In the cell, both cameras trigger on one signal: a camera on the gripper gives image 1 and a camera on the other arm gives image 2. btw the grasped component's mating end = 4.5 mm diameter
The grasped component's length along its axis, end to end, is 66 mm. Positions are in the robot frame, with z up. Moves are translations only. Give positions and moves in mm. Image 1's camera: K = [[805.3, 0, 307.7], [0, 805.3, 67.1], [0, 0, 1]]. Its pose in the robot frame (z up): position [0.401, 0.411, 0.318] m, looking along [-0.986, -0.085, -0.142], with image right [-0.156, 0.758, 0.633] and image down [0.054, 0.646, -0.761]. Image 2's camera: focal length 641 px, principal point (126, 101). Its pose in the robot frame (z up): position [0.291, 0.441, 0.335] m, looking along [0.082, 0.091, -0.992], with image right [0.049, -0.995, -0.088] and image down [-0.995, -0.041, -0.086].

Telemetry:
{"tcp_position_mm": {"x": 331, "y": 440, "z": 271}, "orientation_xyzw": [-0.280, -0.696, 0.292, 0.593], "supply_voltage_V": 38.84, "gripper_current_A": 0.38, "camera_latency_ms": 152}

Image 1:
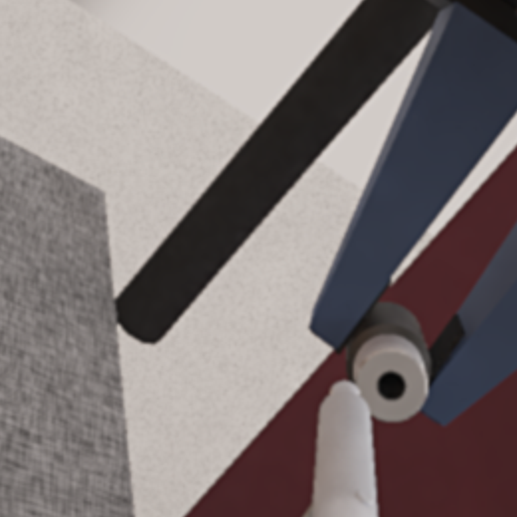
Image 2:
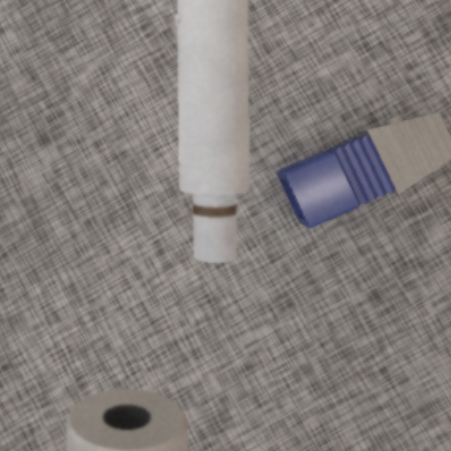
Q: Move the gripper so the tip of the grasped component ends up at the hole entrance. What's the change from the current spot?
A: {"x": -17, "y": 9, "z": -1}
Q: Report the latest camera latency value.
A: 152 ms
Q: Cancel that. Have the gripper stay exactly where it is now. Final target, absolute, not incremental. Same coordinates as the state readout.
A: {"x": 331, "y": 440, "z": 271}
